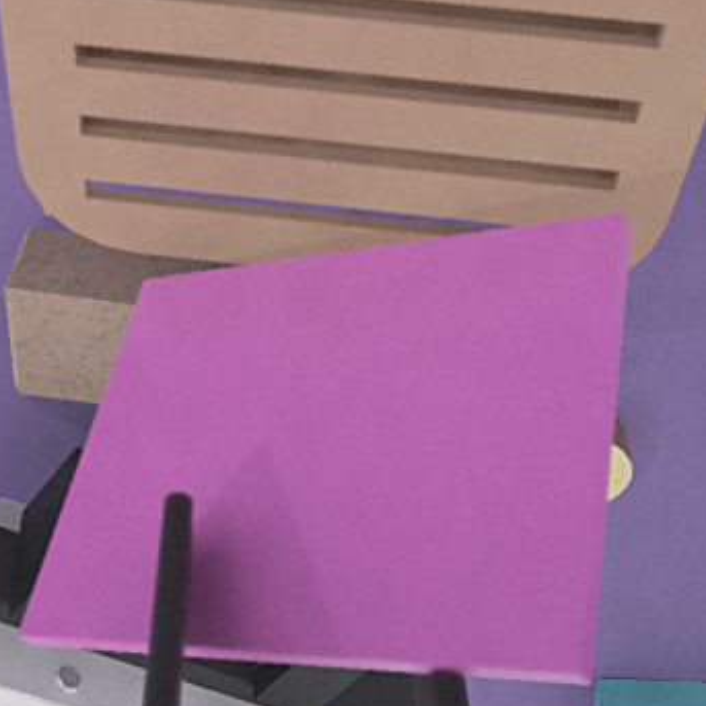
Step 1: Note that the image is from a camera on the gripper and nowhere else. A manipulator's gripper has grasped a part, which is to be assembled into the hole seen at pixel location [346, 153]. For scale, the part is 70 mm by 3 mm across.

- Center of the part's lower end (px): (360, 255)
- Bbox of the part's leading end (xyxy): [144, 210, 631, 290]
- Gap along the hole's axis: 9.7 mm
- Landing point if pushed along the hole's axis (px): (364, 206)
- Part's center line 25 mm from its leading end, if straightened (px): (348, 406)
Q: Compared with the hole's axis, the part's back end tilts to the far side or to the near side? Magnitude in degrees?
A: 12° to the far side
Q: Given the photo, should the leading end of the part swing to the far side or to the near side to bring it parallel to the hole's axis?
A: Far side
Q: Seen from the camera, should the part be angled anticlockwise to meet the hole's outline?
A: No
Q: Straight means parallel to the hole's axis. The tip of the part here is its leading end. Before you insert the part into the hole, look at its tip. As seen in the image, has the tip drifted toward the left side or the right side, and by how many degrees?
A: The right side, 7 degrees
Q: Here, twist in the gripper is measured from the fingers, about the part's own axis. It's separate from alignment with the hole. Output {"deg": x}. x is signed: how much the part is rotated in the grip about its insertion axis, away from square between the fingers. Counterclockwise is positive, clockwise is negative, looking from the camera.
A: {"deg": 34}
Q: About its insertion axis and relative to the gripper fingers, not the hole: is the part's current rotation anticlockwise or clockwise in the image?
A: anticlockwise
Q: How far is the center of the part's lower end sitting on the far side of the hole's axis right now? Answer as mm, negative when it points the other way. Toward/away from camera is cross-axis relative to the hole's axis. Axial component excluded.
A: +8.9
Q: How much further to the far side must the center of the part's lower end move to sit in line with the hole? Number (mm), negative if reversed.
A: -8.9
